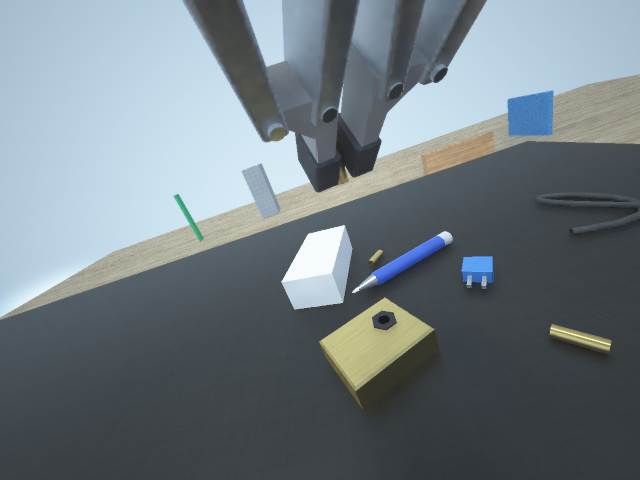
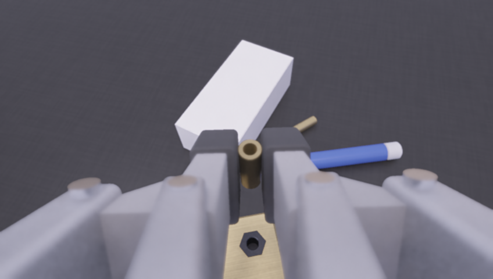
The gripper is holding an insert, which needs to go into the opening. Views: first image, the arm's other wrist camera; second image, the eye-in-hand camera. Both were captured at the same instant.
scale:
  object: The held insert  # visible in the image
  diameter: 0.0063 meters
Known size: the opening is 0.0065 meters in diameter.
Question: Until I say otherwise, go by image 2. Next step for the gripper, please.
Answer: It's lined up and straight, so guide it straight in.
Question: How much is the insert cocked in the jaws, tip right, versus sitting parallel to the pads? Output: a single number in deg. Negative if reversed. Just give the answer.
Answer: 0
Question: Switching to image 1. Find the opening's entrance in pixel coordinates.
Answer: (383, 319)
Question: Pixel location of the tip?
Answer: (342, 182)
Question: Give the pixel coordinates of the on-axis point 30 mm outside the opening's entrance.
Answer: (370, 276)
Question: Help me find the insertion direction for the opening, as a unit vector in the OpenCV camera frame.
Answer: [0.32, 0.87, 0.37]
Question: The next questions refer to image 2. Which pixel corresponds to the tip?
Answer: (250, 179)
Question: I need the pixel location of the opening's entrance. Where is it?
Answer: (252, 243)
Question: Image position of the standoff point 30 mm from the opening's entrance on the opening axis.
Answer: (252, 227)
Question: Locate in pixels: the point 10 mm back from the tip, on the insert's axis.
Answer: (250, 164)
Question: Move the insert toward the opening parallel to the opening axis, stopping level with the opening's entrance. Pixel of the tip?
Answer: (252, 243)
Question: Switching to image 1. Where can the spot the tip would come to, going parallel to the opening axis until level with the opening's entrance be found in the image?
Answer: (383, 319)
